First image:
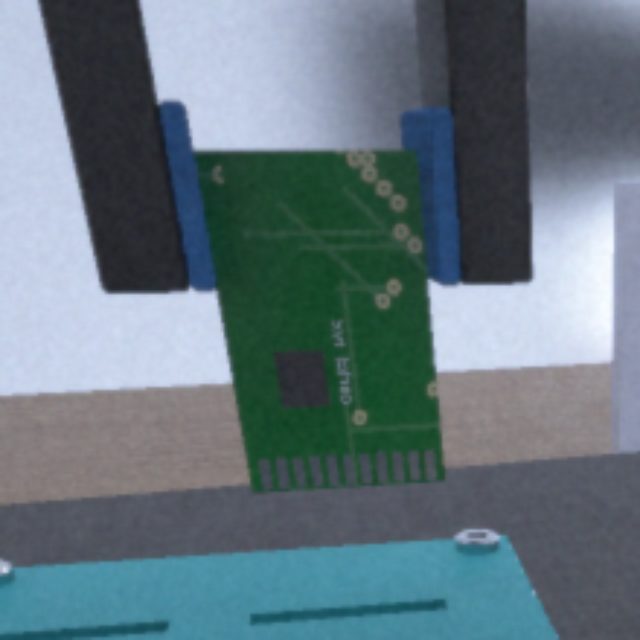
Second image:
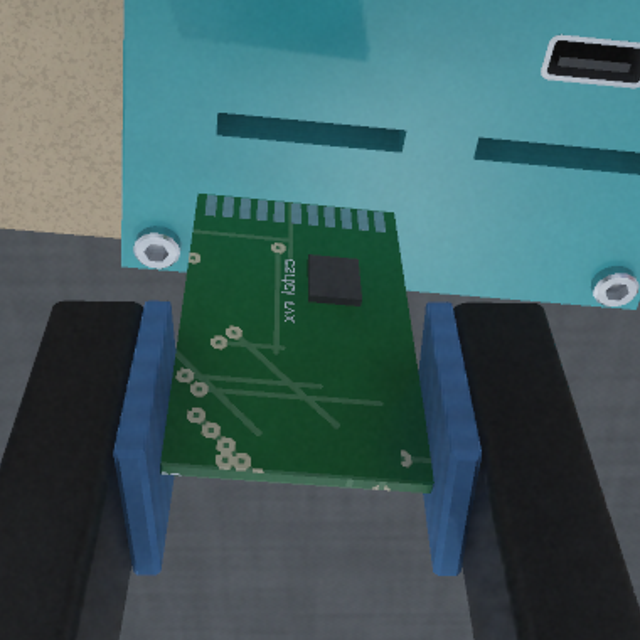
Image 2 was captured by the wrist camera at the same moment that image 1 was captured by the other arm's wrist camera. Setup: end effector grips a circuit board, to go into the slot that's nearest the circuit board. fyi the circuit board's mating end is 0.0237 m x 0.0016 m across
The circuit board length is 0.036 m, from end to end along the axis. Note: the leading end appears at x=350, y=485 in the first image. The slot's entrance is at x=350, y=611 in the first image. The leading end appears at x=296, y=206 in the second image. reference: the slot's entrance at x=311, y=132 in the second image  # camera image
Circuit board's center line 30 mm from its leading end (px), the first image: x=314, y=214
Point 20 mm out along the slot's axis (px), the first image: x=331, y=460
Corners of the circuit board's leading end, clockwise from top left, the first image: x=253, y=490, x=444, y=478, x=445, y=481, x=252, y=493
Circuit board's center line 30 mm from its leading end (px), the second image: x=297, y=418
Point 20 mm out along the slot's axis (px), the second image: x=312, y=226
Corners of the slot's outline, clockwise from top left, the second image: x=217, y=112, x=406, y=130, x=402, y=152, x=216, y=135
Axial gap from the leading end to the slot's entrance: 16.8 mm
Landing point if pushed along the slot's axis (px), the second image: x=296, y=130
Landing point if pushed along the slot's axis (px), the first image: x=365, y=611

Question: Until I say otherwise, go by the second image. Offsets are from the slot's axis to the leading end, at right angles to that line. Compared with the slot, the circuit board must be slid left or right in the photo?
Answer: Right

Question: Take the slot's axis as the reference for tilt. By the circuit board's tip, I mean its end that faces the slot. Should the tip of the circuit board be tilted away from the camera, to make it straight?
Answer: Yes

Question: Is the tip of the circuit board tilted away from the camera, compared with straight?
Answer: No

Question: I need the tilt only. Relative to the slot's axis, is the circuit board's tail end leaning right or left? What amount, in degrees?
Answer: Right, 1°

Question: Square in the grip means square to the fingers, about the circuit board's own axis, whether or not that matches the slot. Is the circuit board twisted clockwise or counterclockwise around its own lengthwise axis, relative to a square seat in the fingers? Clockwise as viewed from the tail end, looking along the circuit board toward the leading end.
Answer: Clockwise
